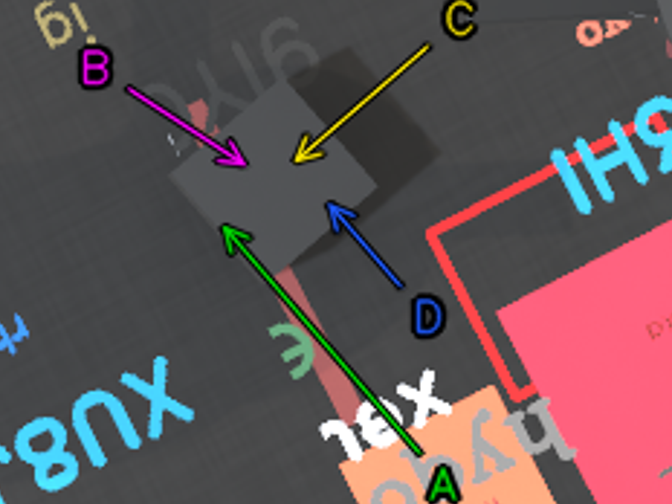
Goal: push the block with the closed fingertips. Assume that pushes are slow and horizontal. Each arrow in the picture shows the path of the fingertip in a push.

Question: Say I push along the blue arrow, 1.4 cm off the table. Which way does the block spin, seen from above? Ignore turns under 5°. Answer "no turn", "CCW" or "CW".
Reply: CCW
